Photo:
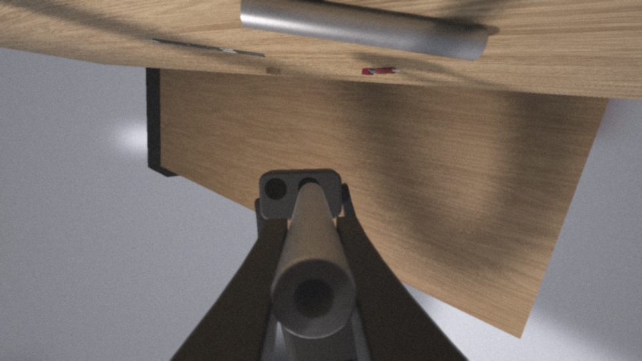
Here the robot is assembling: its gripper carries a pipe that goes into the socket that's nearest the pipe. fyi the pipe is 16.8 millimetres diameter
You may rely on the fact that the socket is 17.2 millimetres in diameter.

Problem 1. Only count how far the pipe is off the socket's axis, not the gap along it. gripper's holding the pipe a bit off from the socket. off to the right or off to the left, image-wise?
to the right
